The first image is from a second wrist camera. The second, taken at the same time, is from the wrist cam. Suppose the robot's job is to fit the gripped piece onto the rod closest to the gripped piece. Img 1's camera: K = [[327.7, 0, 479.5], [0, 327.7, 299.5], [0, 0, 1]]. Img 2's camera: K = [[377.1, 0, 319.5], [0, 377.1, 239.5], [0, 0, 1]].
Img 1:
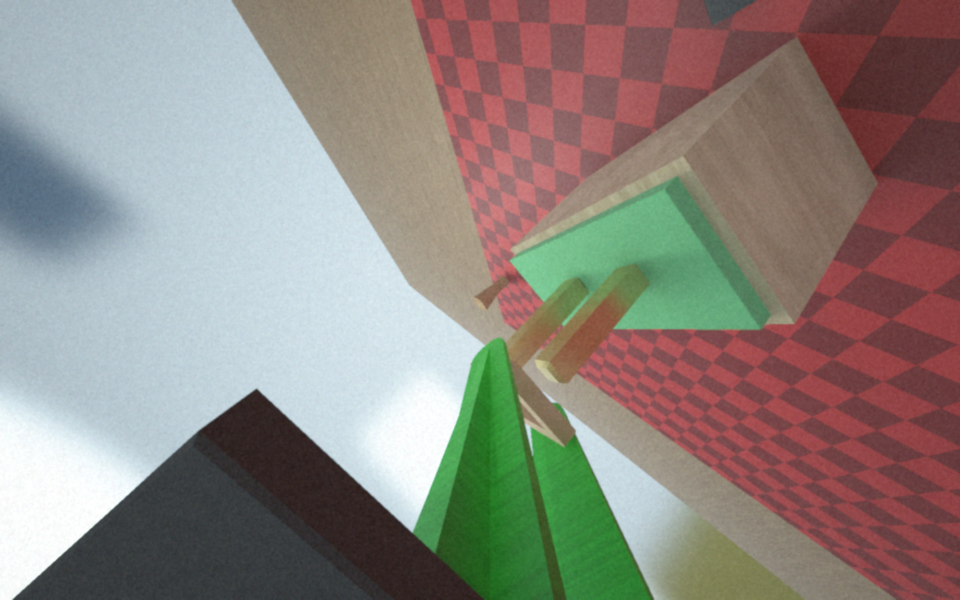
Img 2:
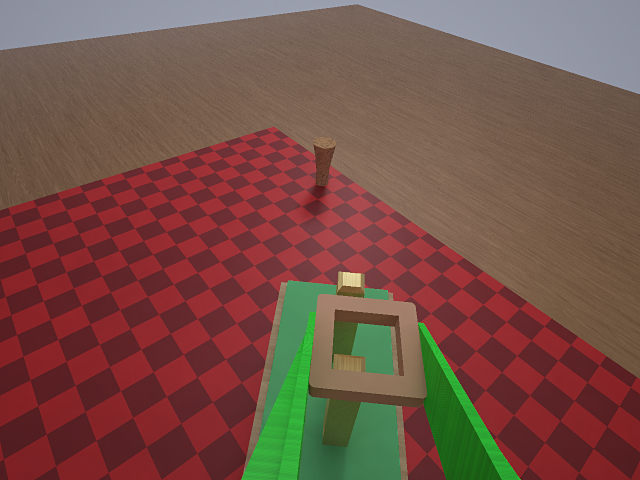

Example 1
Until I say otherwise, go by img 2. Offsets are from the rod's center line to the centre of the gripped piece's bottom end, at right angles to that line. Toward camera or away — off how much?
1.0 mm away from the camera.
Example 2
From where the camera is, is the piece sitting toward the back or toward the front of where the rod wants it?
back
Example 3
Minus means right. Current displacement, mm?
-3.3 mm
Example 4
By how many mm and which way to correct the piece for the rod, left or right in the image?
3.3 mm left
